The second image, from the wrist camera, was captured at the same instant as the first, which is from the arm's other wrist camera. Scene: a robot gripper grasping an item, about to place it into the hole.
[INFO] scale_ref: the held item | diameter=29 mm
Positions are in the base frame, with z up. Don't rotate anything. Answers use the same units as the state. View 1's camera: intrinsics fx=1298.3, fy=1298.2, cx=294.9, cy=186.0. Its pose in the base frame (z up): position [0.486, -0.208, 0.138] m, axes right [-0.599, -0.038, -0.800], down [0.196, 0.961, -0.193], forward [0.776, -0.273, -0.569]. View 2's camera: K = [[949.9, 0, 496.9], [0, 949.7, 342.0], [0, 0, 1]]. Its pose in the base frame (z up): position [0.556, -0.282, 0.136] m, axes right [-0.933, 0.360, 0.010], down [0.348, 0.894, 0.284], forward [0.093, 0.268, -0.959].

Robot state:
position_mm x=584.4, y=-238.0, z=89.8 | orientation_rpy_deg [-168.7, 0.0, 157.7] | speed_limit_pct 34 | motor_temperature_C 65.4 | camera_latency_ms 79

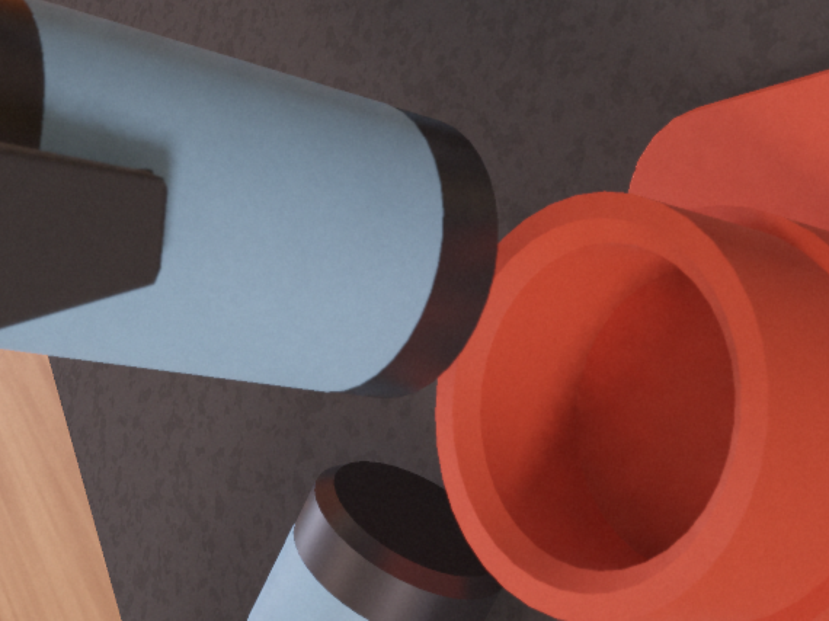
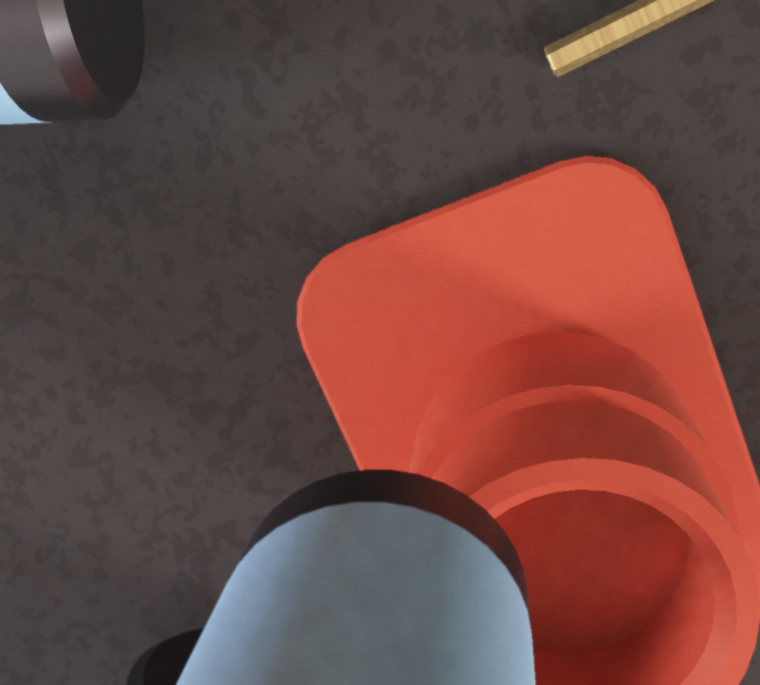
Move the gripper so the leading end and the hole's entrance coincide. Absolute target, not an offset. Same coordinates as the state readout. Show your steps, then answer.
Now at x=584.4, y=-238.0, z=89.8
Move by x=-16.5, y=14.9, z=-6.6
x: 584.4 - 16.5 = 567.9
y: -238.0 + 14.9 = -223.1
z: 89.8 - 6.6 = 83.2
Answer: x=567.9, y=-223.1, z=83.2
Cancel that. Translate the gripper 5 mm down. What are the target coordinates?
x=584.4, y=-238.0, z=84.8
